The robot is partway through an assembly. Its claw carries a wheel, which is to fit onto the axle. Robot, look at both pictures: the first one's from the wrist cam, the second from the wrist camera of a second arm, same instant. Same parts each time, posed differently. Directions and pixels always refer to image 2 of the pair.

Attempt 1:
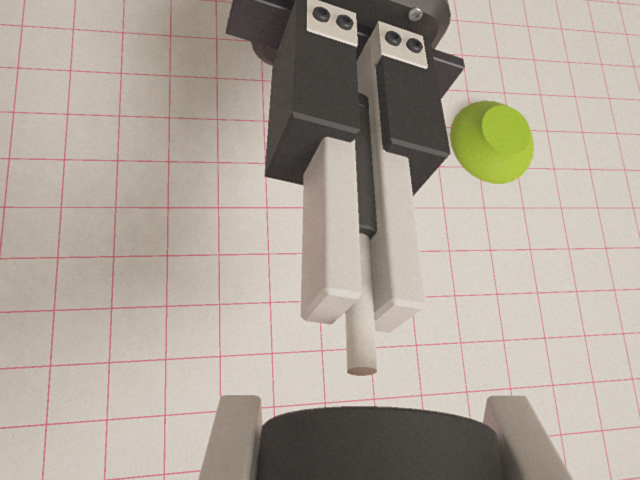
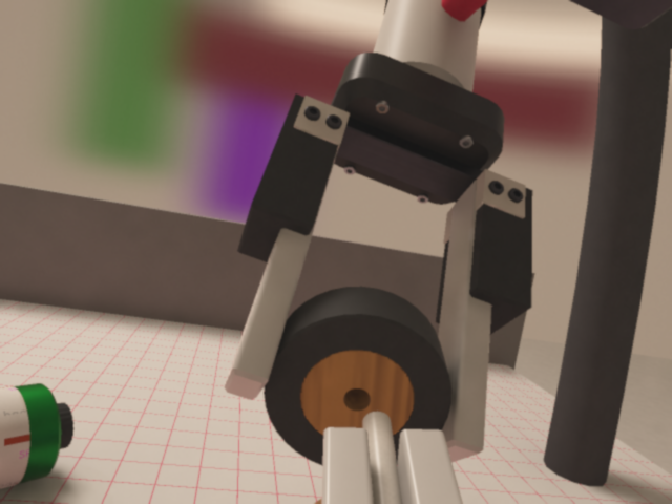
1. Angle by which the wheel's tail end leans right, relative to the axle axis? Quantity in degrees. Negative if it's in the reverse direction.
+2.5
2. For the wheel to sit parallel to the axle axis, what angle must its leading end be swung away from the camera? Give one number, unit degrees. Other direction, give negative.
+1.5
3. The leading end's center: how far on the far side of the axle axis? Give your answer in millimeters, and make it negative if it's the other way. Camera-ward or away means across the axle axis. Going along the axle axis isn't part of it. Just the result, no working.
+2.5
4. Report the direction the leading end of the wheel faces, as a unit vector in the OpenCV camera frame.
[-0.04, 0.35, -0.94]

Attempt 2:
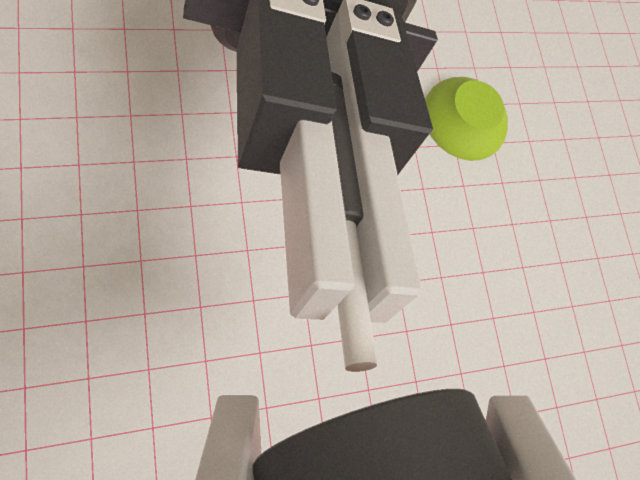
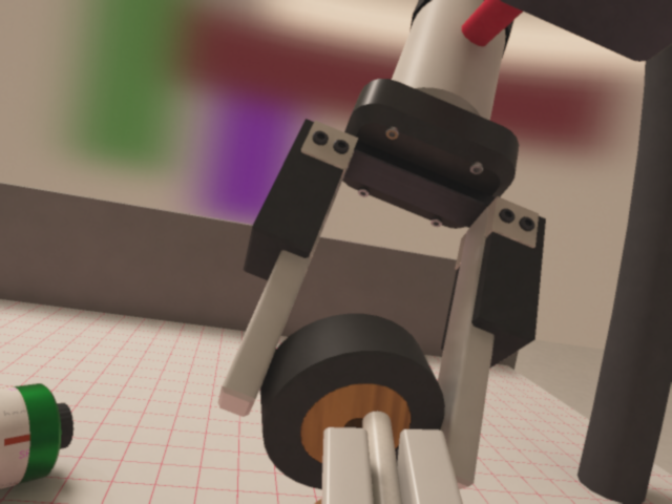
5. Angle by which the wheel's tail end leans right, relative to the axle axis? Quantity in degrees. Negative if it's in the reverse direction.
-9.0
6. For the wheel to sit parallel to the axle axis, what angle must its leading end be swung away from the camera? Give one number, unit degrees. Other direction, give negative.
-6.0
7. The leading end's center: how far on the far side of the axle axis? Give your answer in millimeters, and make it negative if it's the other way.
+11.2
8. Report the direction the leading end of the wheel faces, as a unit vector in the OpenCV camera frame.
[0.17, 0.45, -0.88]

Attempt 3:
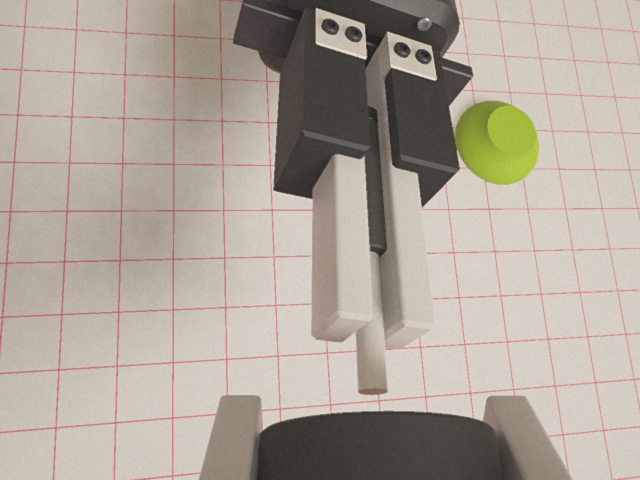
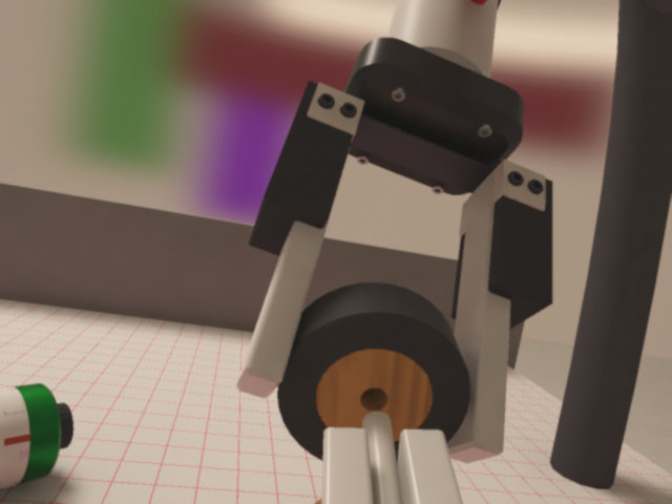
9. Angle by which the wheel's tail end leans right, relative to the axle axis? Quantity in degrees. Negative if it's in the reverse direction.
0.0
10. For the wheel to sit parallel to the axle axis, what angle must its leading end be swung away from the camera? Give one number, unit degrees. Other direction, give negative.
0.0
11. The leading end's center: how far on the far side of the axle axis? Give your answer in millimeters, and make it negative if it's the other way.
0.0
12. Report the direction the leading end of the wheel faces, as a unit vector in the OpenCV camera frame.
[0.00, 0.37, -0.93]

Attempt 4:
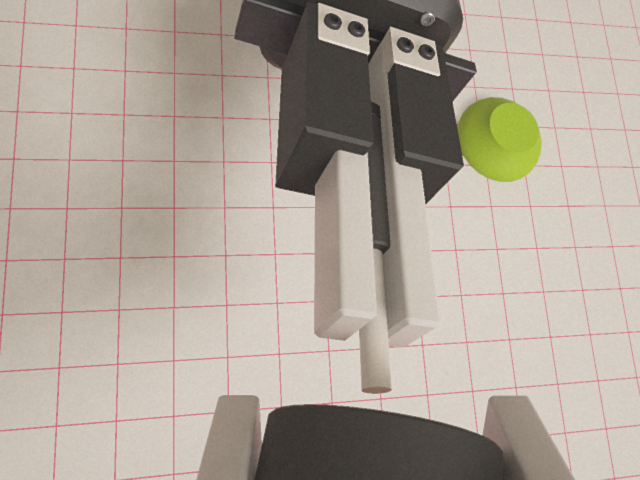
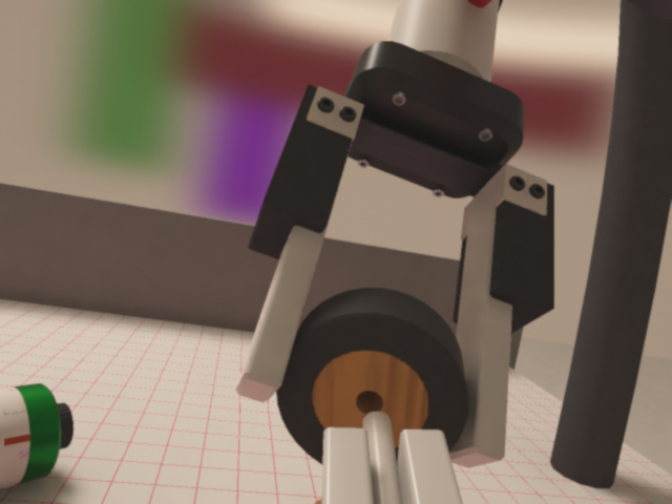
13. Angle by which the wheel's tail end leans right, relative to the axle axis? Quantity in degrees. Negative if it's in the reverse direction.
+8.1
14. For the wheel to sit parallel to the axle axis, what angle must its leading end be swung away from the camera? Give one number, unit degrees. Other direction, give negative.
+4.8
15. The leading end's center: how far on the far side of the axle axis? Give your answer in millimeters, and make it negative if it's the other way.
+1.0
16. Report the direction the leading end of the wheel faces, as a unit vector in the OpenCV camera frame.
[-0.15, 0.30, -0.94]

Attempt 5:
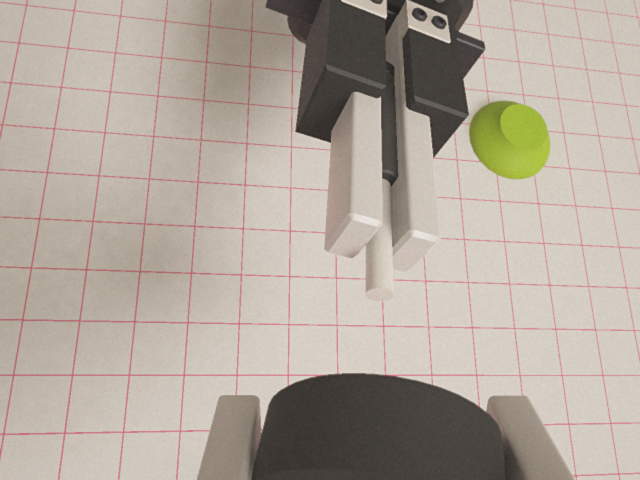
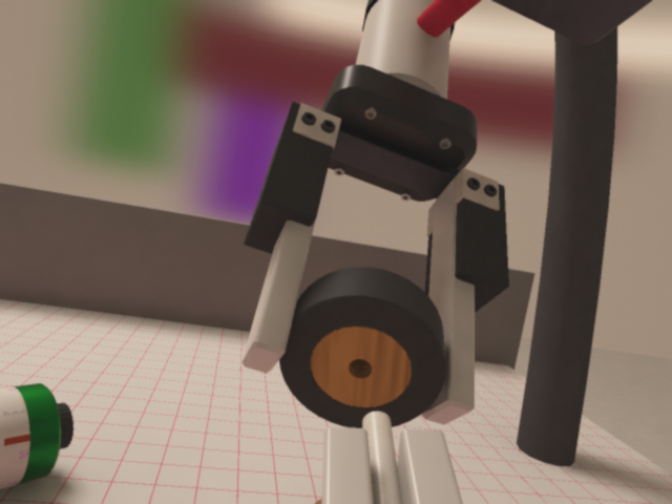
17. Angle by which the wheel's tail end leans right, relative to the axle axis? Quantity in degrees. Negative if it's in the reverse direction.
+8.6
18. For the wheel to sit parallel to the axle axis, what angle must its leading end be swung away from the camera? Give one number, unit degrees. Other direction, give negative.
-4.0
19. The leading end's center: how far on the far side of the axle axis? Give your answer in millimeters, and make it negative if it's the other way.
+4.9
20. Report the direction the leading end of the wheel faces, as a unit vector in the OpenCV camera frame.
[-0.14, 0.44, -0.89]
